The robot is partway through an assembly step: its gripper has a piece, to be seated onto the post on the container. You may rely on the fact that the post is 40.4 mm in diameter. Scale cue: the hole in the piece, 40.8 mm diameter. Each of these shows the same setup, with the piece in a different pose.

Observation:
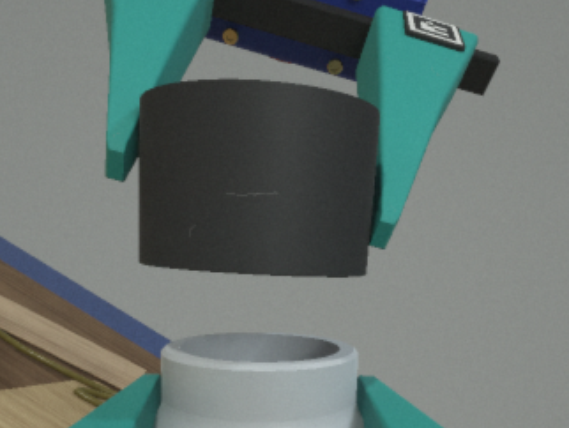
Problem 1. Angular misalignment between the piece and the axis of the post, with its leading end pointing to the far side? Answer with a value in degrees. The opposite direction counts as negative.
0
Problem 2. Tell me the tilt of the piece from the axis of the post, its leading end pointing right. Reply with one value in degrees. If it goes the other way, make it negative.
-2
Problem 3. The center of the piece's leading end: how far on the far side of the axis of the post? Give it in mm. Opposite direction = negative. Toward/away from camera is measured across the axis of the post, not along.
-1.9
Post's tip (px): (259, 346)
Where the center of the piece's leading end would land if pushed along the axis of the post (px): (252, 347)

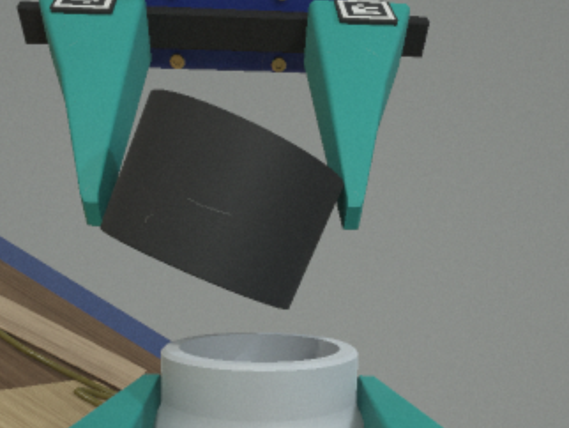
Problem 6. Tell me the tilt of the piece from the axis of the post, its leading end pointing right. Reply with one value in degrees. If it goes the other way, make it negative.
-23
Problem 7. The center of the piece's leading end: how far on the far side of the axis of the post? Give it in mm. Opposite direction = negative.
12.7
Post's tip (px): (259, 346)
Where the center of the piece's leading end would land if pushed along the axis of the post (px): (198, 336)

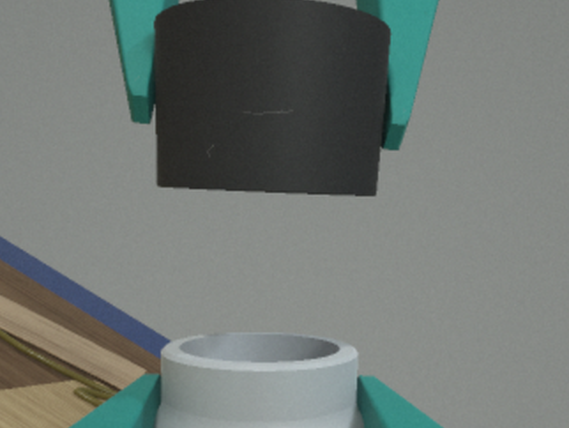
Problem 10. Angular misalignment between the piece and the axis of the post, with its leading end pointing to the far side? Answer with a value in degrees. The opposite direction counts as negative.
5
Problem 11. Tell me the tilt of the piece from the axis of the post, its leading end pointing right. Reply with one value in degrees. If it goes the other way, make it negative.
-2
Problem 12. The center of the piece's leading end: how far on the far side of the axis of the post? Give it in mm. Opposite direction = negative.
5.6
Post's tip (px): (259, 346)
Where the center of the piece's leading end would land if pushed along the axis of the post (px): (265, 341)

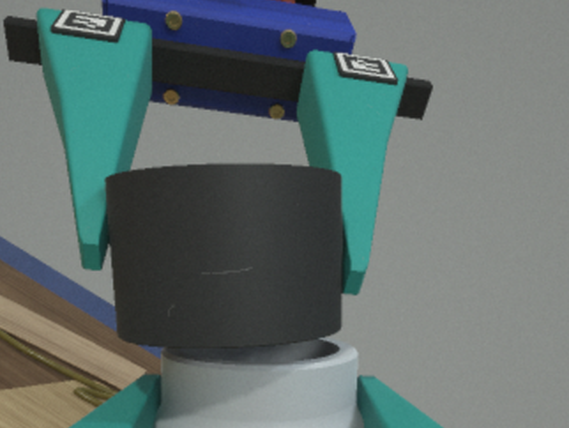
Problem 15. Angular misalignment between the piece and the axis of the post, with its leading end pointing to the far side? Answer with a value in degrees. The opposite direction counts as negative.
0
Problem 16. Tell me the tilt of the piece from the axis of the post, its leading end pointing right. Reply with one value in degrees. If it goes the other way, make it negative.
2
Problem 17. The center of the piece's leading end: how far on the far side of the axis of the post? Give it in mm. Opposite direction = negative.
-2.2
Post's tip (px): (259, 346)
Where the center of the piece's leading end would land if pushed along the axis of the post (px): (230, 348)

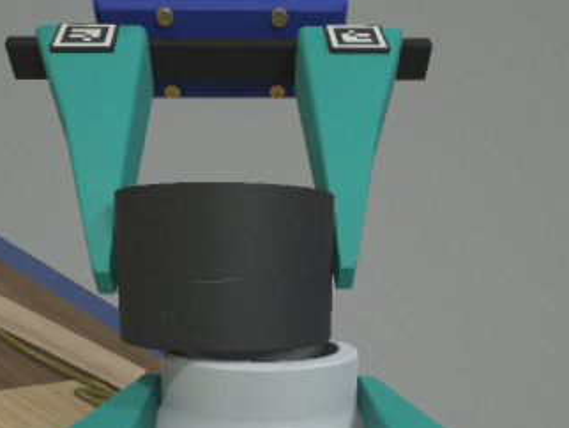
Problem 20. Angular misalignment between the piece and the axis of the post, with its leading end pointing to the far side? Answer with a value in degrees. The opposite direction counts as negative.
-2
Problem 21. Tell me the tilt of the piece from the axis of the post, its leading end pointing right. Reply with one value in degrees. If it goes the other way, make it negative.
0
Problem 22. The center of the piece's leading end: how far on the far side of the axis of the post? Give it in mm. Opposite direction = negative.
4.5
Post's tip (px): (259, 346)
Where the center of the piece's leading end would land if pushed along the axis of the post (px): (226, 342)

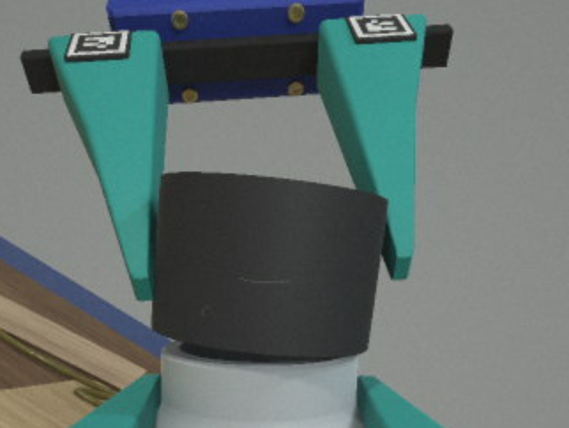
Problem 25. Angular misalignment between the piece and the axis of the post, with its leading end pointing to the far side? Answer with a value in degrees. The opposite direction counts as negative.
0
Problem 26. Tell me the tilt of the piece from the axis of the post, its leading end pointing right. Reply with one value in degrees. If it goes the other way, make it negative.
-5
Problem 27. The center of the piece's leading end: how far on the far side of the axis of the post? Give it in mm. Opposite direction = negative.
0.1
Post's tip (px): (259, 346)
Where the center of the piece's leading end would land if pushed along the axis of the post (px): (260, 346)

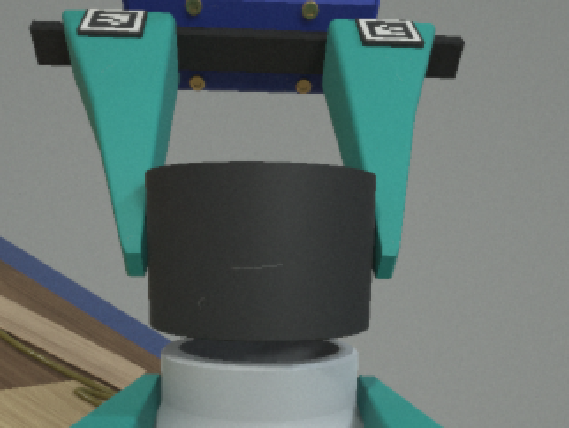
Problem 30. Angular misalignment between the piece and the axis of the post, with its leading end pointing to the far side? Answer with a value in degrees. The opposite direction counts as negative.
0
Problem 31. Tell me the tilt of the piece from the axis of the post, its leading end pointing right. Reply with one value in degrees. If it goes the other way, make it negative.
0
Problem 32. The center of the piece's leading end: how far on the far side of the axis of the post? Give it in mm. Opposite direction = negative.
0.0
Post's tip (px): (259, 346)
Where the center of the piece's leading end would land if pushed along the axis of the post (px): (259, 346)

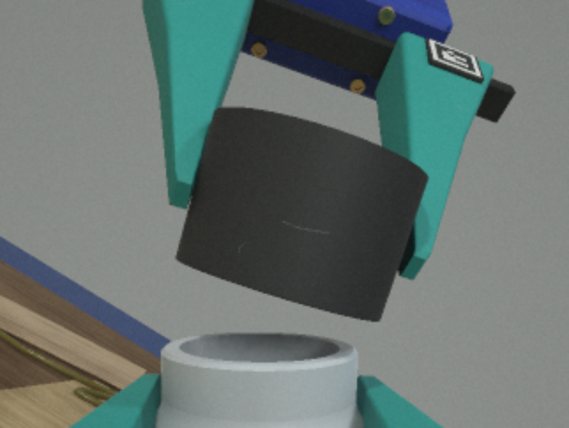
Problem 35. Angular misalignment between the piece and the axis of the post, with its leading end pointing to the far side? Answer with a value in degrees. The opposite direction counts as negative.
0
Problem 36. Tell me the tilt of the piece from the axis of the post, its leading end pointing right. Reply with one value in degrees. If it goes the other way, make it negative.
-16
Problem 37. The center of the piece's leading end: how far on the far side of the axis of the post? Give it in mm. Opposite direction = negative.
4.0
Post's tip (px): (259, 346)
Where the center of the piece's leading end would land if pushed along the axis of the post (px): (277, 343)
